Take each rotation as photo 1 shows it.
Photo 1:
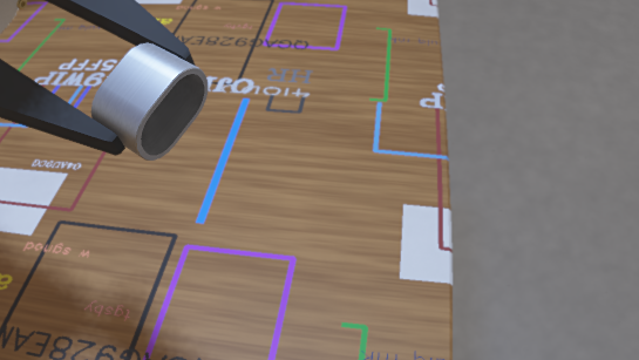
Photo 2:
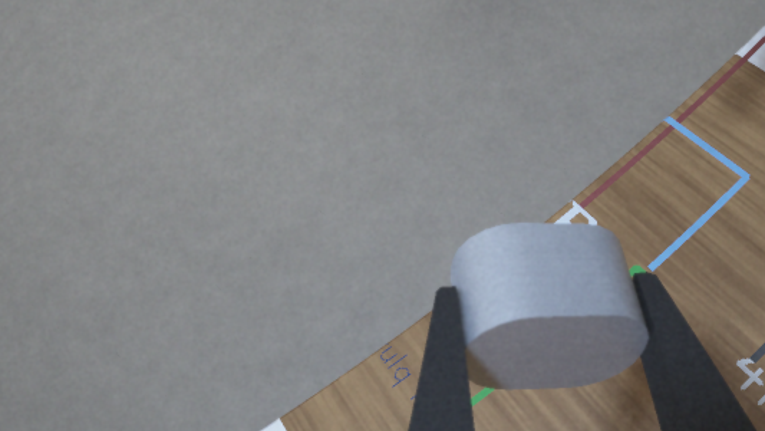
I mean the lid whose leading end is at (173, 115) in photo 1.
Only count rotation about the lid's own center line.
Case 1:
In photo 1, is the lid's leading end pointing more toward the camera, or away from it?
Toward

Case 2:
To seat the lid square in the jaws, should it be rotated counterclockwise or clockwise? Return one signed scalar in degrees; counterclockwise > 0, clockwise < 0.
-6
